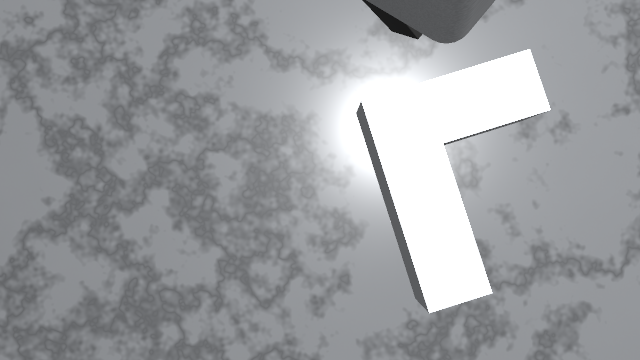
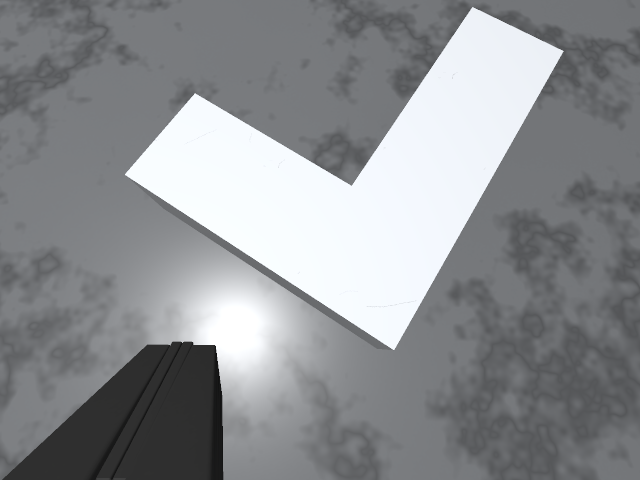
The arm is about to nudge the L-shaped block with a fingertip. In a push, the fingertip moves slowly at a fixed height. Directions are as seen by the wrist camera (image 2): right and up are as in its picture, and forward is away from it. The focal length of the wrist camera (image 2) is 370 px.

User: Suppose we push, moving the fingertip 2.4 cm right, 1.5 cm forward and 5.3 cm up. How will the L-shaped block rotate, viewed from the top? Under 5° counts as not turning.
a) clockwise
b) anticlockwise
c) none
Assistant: a

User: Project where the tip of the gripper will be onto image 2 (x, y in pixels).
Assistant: [291, 162]

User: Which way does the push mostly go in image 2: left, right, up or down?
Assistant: up

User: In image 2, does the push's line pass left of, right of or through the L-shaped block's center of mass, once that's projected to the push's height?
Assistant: Left of it
